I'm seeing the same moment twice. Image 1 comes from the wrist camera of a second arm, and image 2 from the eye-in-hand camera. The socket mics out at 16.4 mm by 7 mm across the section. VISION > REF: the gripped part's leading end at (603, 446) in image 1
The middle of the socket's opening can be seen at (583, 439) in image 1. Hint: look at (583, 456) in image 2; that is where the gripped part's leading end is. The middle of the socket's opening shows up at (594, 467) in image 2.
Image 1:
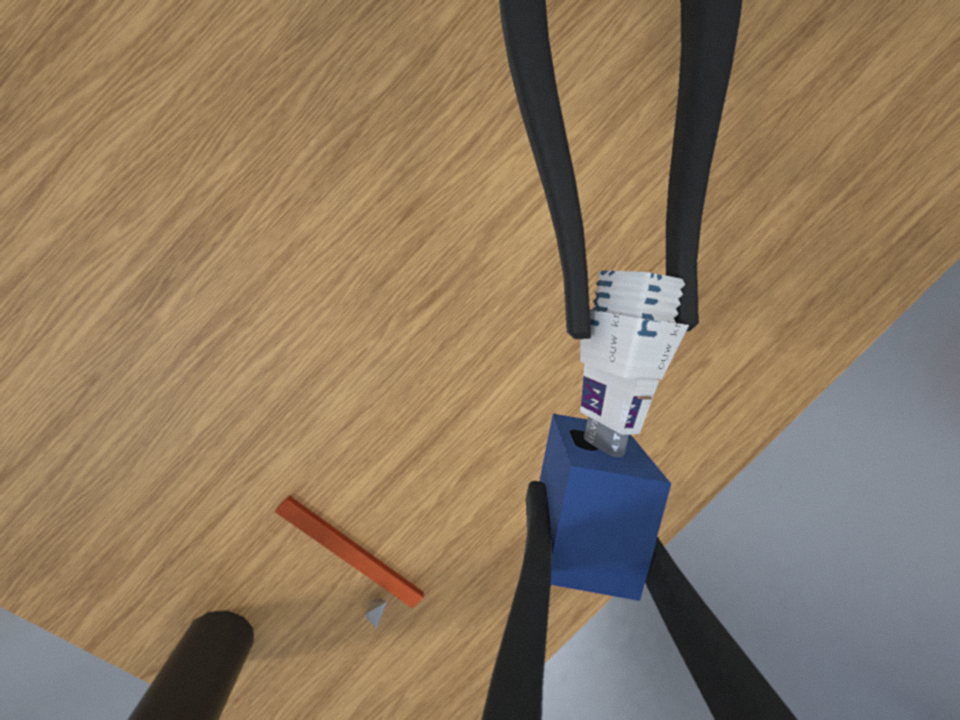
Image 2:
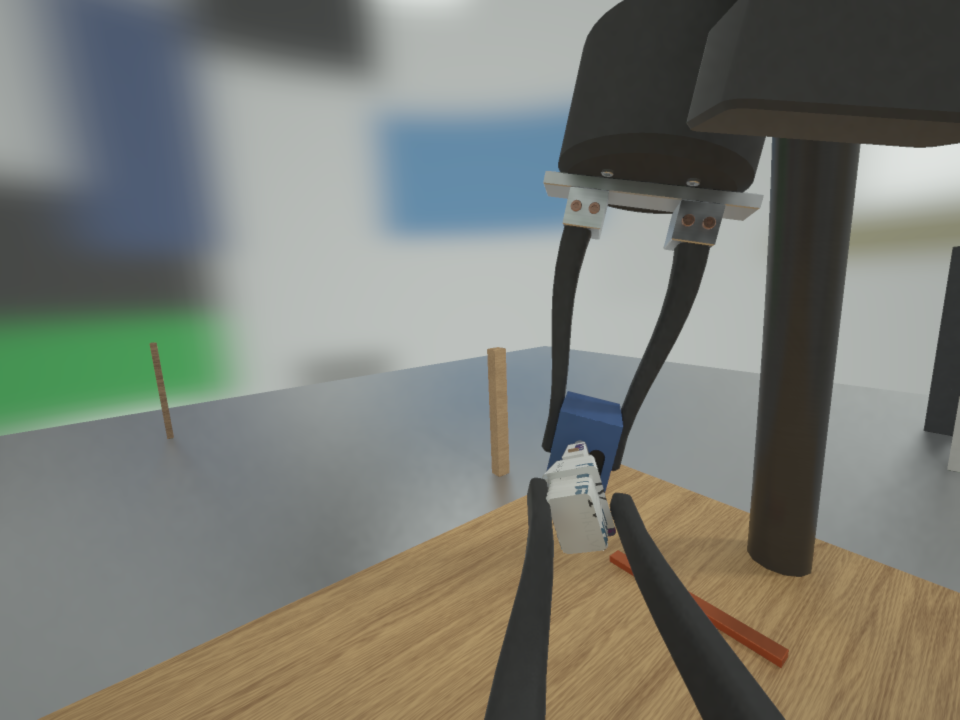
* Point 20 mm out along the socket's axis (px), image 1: (596, 377)
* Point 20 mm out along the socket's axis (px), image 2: (592, 490)
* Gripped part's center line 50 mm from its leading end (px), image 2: (576, 522)
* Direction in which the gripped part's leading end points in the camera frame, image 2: [0.28, -0.17, 0.95]
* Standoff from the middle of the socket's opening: 0.0002 m
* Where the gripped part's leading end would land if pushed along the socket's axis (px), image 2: (583, 455)
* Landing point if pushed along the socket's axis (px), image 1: (602, 447)
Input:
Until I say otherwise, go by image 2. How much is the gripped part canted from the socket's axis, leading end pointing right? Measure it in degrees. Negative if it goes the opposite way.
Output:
-1
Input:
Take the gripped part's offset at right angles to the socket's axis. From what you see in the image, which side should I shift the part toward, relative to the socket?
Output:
The right
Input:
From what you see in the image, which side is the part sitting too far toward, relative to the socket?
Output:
The left
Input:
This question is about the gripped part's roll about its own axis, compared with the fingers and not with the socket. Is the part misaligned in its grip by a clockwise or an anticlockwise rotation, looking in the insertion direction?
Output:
Anticlockwise
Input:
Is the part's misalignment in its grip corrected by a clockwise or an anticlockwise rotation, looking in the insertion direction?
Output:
Clockwise
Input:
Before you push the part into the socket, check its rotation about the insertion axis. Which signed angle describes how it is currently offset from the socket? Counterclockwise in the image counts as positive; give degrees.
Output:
+29°
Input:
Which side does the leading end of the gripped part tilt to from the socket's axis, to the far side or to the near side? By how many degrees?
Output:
0°
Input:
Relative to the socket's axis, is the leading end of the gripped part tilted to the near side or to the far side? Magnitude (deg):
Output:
0°
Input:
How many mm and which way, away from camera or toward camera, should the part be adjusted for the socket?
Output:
4.4 mm away from the camera.
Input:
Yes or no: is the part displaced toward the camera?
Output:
Yes
